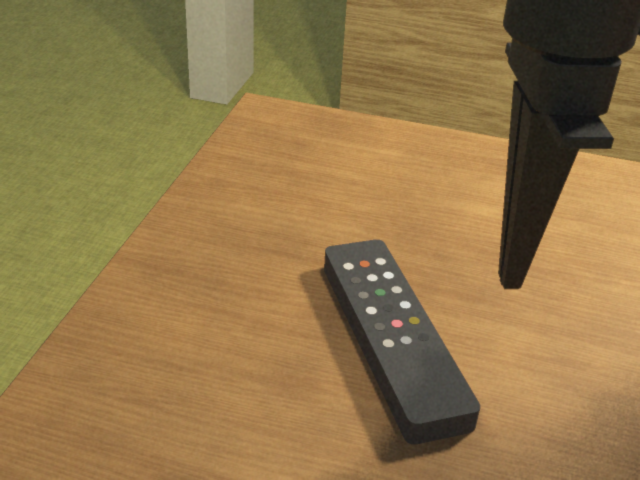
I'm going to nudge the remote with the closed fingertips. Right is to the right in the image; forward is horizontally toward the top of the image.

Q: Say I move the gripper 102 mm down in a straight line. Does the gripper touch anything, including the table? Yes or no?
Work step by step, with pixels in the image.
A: Path of the gripper's tip: (508, 283) to (479, 406)
Height above the table: 87 mm to -15 mm
After 87 mm, a finger hits the table at (490, 390).
Answer: Yes
